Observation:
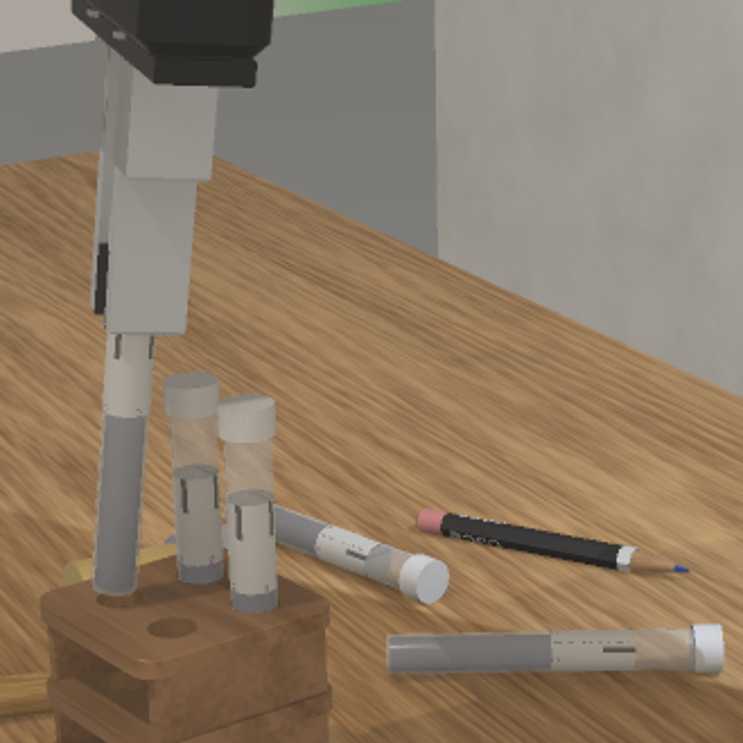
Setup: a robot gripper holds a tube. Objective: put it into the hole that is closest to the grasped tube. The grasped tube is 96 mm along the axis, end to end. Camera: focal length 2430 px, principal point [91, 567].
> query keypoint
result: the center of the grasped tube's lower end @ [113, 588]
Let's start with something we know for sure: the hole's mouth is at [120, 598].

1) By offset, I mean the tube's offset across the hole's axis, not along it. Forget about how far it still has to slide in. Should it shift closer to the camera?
No

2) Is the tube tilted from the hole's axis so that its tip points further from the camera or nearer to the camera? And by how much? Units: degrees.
nearer, 1°
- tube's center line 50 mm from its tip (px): [126, 401]
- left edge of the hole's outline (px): [95, 599]
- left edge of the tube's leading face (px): [93, 587]
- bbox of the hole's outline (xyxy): [95, 588, 144, 607]
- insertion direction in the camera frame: [0.07, 0.93, 0.37]
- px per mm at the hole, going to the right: 3.9
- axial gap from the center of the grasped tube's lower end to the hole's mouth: 4 mm
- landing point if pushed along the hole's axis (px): [114, 603]
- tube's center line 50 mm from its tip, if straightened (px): [101, 402]
